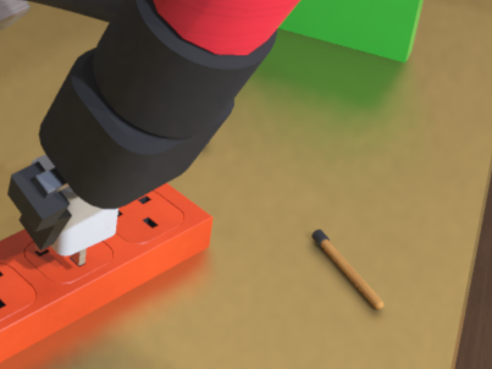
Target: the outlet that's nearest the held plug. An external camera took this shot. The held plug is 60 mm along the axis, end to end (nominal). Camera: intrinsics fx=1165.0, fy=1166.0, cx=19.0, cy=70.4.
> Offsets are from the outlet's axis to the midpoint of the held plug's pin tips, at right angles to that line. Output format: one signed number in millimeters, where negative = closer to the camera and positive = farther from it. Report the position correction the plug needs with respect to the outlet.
10
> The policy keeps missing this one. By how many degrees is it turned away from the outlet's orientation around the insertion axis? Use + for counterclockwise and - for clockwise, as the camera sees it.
-3°
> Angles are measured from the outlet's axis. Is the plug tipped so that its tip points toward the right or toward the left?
Its tip points toward the left.
